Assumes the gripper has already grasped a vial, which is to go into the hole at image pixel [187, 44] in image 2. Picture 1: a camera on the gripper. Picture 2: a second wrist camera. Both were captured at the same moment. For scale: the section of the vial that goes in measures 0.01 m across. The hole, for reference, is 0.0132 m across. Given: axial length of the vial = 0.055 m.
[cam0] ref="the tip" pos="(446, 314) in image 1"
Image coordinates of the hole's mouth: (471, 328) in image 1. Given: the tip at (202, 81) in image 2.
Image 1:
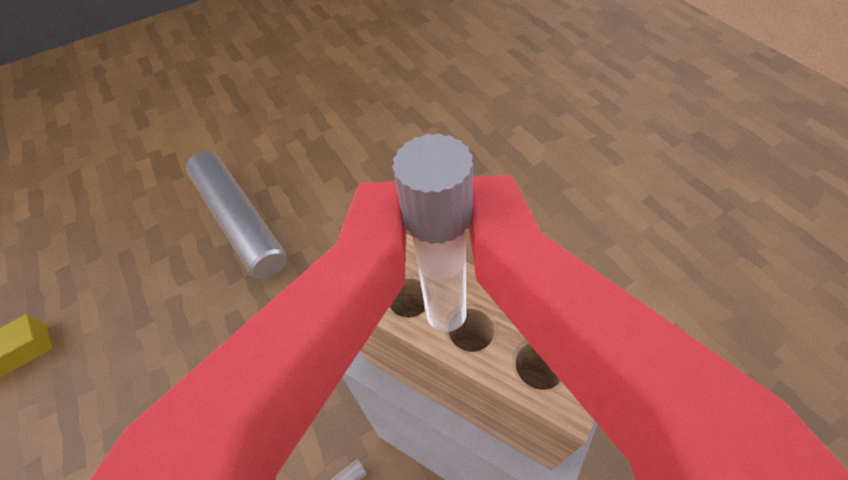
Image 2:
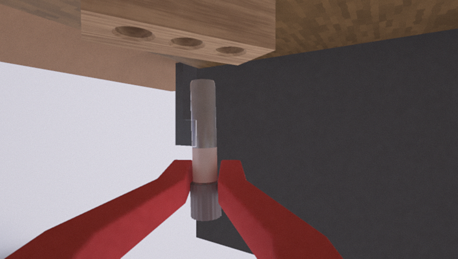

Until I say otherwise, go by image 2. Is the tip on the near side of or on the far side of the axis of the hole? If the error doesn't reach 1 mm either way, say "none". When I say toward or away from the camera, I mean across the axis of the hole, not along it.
Near side
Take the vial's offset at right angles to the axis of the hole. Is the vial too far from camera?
No
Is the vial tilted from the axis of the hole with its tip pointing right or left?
Left
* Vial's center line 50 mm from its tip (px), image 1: (434, 182)
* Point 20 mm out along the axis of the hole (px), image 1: (474, 295)
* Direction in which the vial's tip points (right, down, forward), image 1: [0.08, 0.57, 0.82]
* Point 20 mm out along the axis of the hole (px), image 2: (186, 91)
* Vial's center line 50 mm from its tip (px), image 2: (205, 203)
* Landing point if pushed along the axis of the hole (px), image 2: (202, 41)
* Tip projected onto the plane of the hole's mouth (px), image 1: (447, 339)
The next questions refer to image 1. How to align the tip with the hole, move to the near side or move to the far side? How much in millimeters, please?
Far side, 3.7 mm
